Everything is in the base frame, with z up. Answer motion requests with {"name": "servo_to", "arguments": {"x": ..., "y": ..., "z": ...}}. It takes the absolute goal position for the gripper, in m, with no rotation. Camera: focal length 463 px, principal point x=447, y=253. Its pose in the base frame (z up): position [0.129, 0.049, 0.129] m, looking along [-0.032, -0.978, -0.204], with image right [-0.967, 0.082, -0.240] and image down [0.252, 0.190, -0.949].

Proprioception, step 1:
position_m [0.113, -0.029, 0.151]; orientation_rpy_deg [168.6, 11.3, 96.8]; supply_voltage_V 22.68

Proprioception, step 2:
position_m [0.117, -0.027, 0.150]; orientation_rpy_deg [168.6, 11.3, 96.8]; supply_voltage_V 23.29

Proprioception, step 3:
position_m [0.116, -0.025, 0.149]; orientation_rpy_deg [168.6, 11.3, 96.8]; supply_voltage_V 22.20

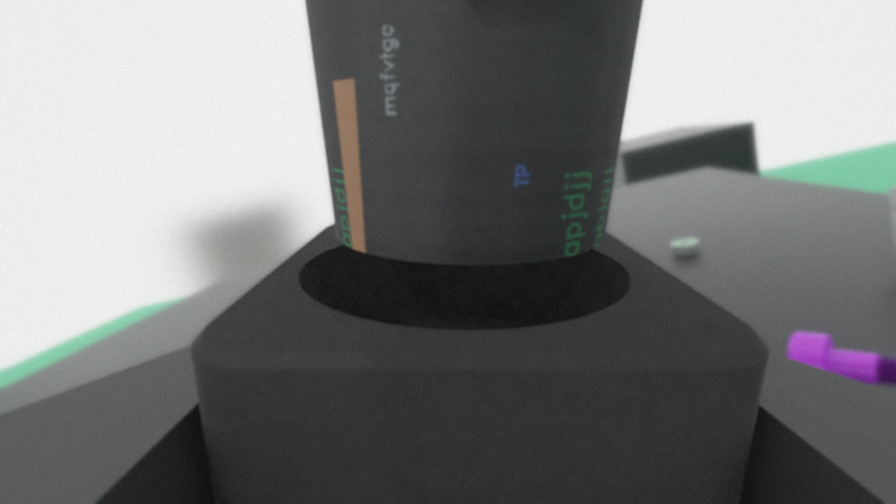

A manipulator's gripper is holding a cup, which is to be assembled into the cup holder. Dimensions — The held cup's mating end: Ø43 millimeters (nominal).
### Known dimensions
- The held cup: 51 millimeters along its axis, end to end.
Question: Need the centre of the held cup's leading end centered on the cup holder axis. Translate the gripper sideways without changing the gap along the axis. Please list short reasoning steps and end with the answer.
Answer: Now at [0.116, -0.025, 0.149]
Move by [0.001, 0.002, 0.000]
x: 0.116 + 0.001 = 0.117
y: -0.025 + 0.002 = -0.023
z: 0.149 + 0.000 = 0.149
=> {"name": "servo_to", "arguments": {"x": 0.117, "y": -0.023, "z": 0.149}}
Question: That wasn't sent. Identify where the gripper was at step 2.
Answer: [0.117, -0.027, 0.150]
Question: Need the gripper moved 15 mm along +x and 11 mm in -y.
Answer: {"name": "servo_to", "arguments": {"x": 0.131, "y": -0.036, "z": 0.149}}
